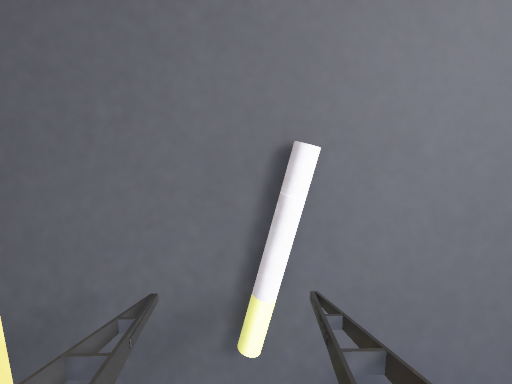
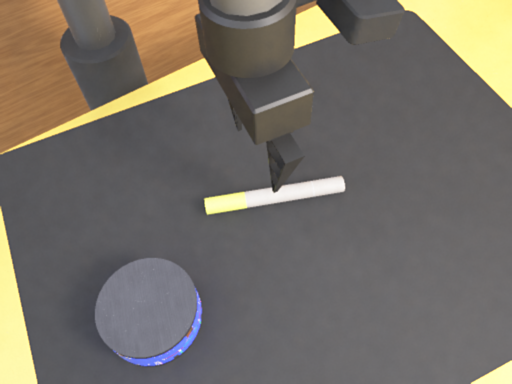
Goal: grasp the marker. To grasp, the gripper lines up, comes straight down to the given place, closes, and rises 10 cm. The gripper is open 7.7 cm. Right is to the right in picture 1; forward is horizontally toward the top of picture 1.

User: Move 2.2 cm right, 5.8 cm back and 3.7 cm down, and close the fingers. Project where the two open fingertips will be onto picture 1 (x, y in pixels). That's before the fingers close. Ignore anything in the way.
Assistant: (214, 346) and (329, 344)

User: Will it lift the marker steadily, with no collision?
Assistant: Yes

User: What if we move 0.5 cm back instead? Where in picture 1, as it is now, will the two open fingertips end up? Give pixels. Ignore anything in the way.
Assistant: (159, 306) and (309, 304)

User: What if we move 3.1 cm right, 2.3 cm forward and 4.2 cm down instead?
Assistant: (226, 229) and (346, 227)

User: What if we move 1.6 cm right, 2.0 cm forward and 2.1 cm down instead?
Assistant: (196, 245) and (331, 243)

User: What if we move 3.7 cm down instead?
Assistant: (176, 266) and (298, 264)

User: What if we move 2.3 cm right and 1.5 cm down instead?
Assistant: (208, 282) and (345, 280)
